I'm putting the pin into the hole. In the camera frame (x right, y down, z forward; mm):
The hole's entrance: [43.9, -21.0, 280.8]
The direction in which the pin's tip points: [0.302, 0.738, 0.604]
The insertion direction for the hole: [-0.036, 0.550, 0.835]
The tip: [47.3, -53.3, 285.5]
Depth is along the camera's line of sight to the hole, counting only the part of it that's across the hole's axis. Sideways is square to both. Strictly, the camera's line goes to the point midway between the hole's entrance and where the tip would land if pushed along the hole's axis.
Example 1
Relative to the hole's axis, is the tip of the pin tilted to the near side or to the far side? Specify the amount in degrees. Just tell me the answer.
11 deg to the near side
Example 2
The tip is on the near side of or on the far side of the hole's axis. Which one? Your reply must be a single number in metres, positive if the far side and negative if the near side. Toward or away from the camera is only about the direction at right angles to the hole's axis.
+0.029
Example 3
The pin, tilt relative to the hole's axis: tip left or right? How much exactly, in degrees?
24 deg right
